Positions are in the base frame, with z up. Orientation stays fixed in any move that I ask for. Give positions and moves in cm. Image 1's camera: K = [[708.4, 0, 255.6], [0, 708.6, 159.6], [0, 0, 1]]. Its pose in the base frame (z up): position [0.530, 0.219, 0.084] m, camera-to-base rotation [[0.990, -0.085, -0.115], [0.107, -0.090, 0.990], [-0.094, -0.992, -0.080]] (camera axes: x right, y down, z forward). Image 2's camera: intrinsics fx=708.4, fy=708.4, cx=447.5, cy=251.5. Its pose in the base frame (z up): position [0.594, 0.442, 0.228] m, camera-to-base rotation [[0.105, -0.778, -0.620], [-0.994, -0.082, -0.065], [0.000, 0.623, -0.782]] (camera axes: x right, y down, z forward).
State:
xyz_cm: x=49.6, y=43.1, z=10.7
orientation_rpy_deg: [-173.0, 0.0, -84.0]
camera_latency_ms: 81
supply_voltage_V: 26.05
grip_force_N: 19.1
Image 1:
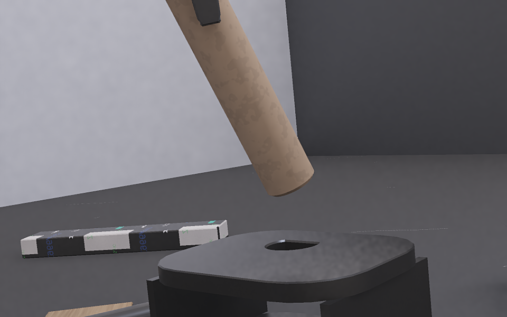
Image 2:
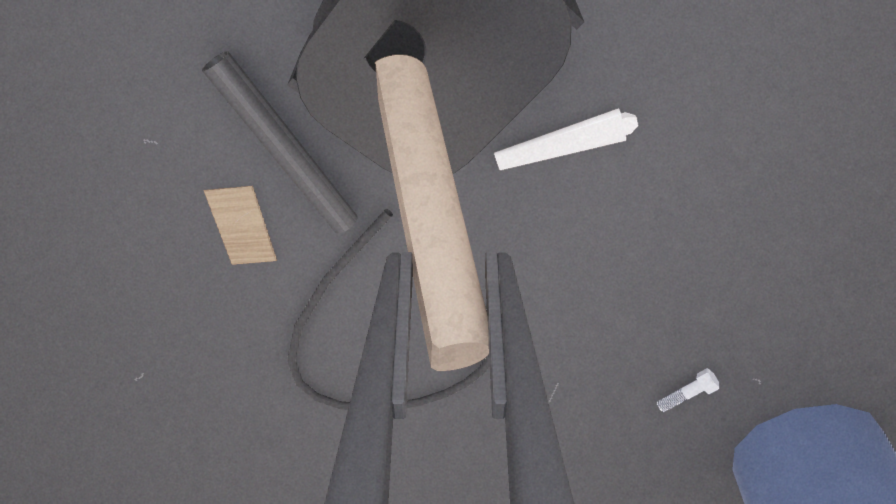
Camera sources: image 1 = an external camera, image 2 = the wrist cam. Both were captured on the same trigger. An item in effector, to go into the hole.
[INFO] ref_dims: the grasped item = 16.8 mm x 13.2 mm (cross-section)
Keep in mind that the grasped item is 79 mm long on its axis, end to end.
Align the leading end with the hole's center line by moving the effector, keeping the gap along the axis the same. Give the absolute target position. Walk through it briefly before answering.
Now at x=49.6, y=43.1, z=10.7
Move by x=-0.2, y=0.1, z=0.0
x: 49.6 - 0.2 = 49.4
y: 43.1 + 0.1 = 43.2
z: 10.7 + 0.0 = 10.7
=> x=49.4, y=43.2, z=10.7
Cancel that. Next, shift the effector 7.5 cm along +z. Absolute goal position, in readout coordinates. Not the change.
x=49.6, y=43.1, z=18.2
